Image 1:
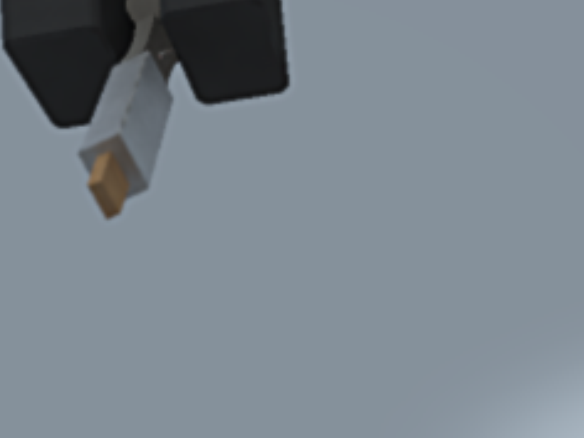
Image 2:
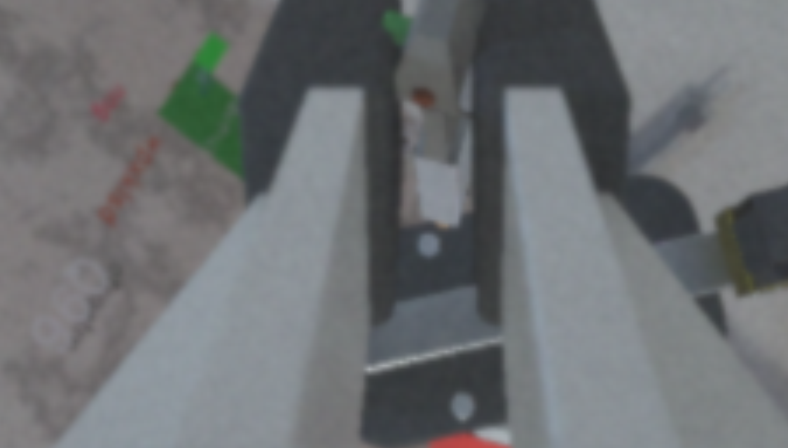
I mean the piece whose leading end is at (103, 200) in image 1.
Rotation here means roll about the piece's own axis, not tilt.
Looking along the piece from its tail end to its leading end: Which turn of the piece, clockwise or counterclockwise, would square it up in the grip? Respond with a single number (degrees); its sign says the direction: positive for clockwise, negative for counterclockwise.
-15.6
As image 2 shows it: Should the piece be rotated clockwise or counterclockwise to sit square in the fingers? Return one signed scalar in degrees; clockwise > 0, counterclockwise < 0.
-15.6
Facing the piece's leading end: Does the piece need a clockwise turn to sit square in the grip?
Yes
